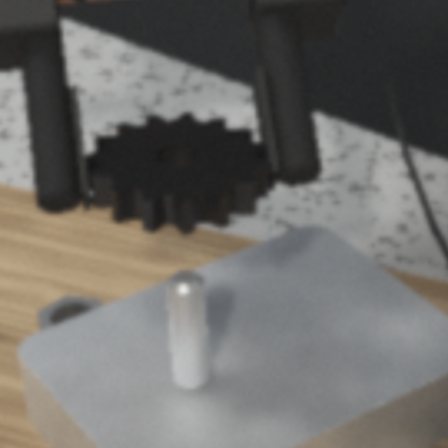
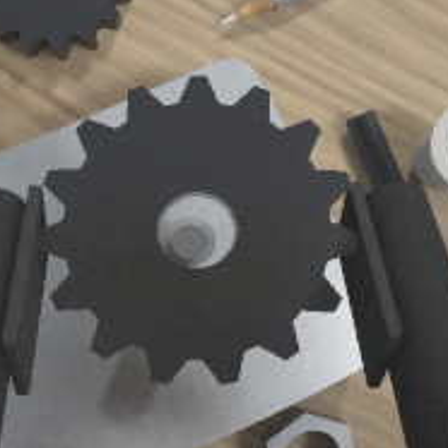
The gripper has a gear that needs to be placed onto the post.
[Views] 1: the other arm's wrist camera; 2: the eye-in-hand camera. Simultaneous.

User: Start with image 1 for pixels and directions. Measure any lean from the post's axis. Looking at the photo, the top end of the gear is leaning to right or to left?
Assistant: right
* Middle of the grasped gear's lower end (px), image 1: (178, 186)
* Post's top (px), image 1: (184, 277)
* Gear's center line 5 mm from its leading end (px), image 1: (178, 167)
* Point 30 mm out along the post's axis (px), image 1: (177, 170)
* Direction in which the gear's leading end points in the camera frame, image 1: [0.01, 0.82, 0.58]
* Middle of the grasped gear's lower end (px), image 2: (196, 232)
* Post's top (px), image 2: (189, 241)
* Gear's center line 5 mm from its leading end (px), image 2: (197, 231)
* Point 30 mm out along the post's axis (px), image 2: (198, 233)
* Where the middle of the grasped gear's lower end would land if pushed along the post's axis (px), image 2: (189, 239)
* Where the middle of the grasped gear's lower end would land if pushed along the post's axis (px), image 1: (185, 277)
